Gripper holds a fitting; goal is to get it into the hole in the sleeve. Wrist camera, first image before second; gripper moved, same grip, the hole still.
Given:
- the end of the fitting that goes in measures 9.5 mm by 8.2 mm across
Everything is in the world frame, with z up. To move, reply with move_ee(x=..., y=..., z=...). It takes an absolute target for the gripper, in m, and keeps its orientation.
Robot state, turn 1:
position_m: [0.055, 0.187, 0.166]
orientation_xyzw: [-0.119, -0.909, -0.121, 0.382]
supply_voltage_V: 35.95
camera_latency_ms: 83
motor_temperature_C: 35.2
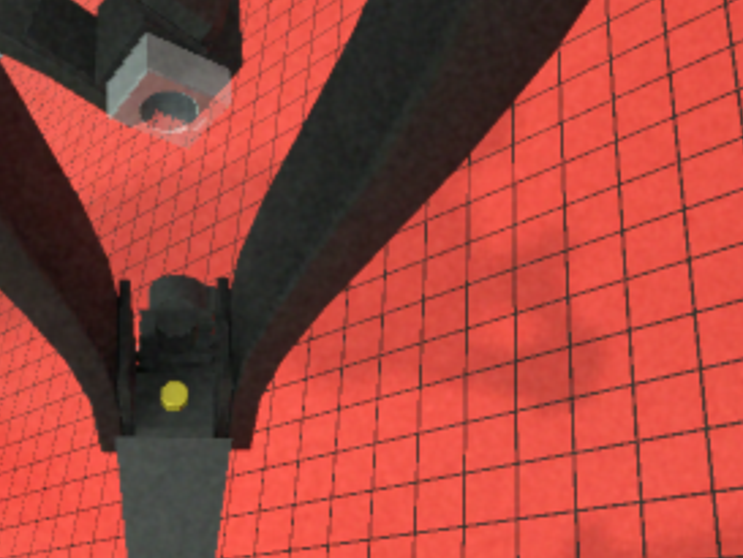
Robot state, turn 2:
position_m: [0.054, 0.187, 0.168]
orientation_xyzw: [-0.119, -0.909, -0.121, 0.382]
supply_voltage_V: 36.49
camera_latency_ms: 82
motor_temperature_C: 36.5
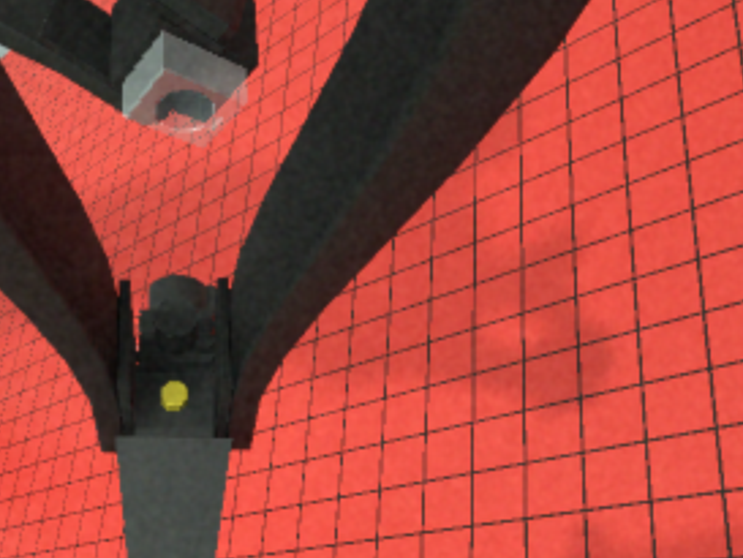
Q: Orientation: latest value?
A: [-0.119, -0.909, -0.121, 0.382]
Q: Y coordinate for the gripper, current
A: 0.187
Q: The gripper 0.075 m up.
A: move_ee(x=0.054, y=0.187, z=0.243)
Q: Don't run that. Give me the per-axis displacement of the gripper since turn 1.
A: [-0.001, 0.000, 0.002]
